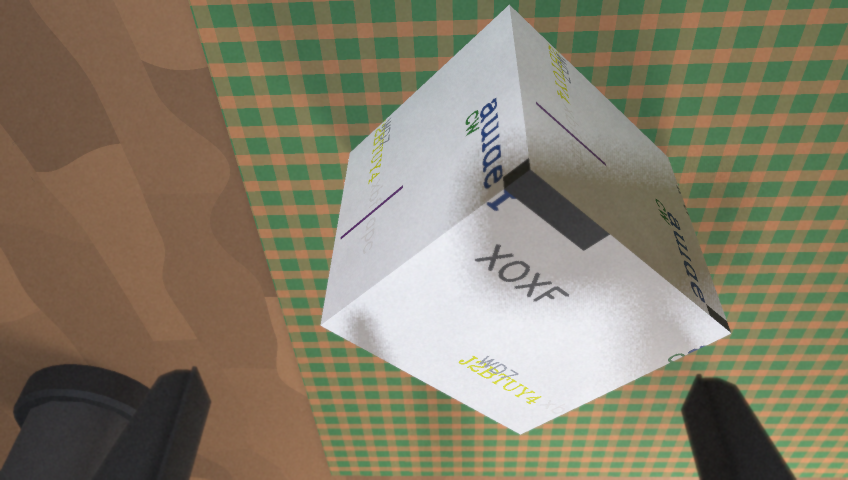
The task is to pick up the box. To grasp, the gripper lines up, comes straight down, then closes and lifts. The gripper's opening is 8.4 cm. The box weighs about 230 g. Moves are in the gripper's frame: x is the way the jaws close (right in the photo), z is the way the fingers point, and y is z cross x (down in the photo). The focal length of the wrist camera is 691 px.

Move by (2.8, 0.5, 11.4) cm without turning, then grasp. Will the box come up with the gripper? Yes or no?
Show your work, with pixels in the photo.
Open fingertips: (399, 68) and (685, 69)
Their height above the table: 6.2 cm
Way in: clear.
Between the pads: nothing. They close 0.4 cm to the side of it.
Answer: No
